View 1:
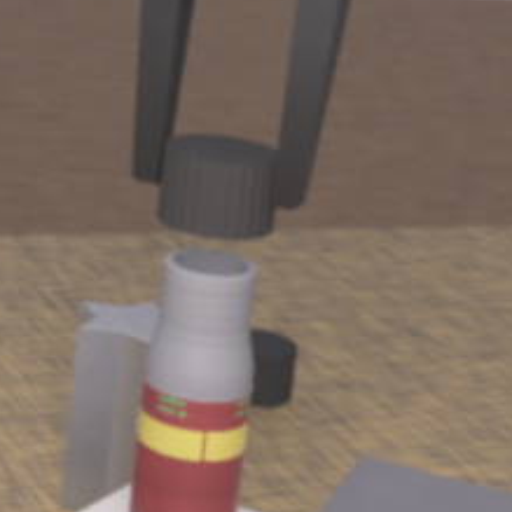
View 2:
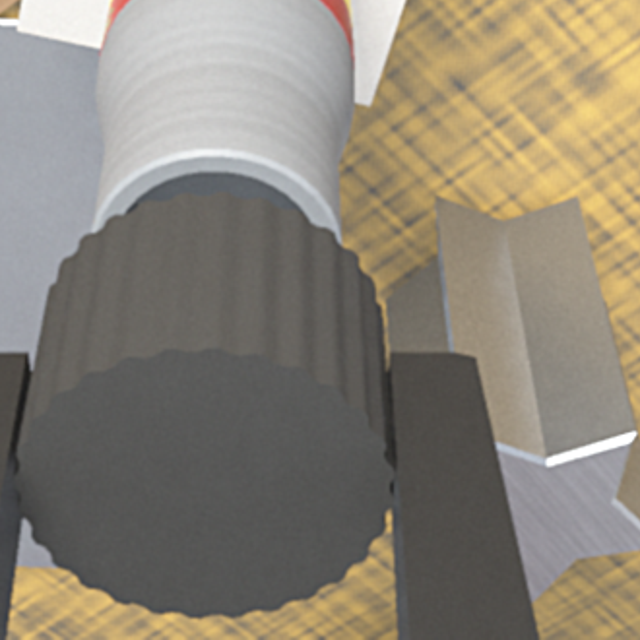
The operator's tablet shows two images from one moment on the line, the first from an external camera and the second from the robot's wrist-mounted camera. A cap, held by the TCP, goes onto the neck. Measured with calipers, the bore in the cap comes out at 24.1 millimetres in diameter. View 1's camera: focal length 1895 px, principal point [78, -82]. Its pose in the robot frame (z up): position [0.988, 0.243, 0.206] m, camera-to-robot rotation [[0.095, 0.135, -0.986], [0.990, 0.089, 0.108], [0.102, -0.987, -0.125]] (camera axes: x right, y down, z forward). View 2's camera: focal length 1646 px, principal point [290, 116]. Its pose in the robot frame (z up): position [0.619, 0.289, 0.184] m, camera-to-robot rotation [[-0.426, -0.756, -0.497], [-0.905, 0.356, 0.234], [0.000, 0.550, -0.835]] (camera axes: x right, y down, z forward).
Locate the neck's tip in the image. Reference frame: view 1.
[211, 263]
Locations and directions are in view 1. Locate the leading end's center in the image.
[214, 222]
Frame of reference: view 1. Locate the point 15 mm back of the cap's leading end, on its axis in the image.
[221, 163]
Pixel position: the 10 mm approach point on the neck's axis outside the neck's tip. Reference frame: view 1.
[215, 224]
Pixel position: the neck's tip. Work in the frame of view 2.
[216, 255]
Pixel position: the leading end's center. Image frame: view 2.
[214, 329]
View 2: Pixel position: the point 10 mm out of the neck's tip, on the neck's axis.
[211, 327]
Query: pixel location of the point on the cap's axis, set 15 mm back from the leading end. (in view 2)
[206, 455]
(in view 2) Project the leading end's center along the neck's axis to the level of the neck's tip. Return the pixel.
[218, 253]
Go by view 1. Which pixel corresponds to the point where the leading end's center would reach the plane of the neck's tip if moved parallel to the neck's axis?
[210, 263]
